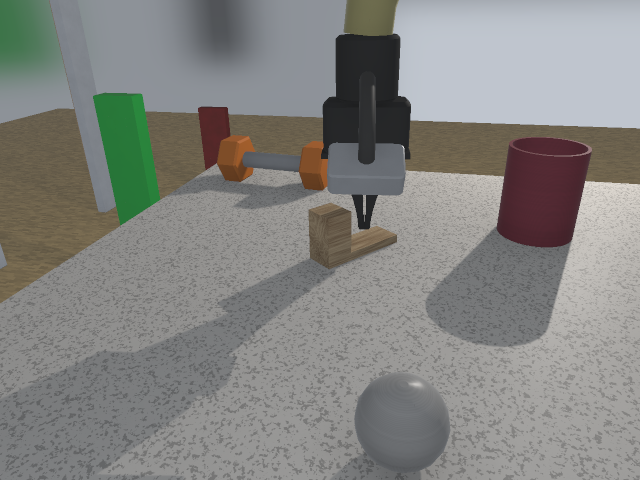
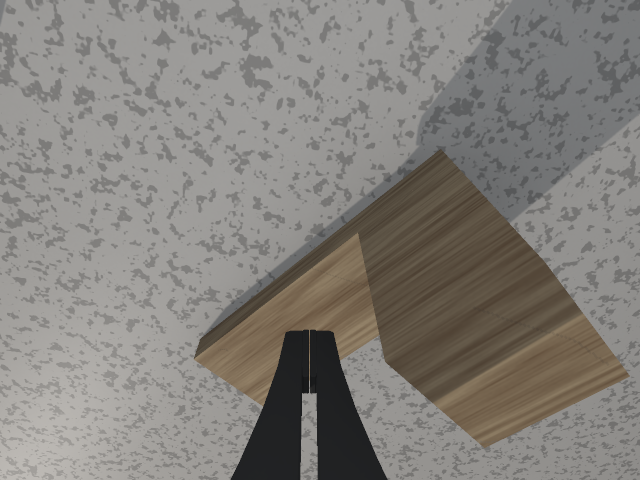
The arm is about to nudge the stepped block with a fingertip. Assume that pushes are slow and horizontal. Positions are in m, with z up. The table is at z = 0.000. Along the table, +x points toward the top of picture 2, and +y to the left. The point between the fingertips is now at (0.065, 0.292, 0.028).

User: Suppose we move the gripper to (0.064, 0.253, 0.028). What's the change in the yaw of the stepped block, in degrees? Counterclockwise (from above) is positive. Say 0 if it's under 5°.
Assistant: 16
